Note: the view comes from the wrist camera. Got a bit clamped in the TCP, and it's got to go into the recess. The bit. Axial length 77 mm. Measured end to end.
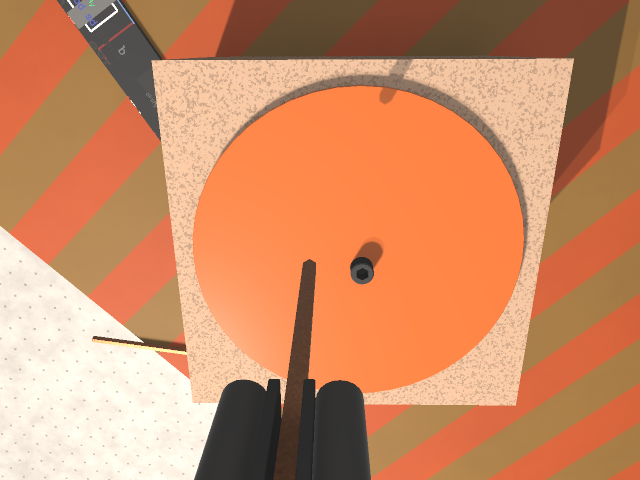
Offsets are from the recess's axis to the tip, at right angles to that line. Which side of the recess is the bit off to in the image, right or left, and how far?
Left, 16.5 mm
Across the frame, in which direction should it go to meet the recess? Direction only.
right
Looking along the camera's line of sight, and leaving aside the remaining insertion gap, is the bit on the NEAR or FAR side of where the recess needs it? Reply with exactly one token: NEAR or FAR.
NEAR
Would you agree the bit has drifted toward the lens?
Yes
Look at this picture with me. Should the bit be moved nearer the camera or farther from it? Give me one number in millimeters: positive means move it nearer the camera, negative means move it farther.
-17.9 mm
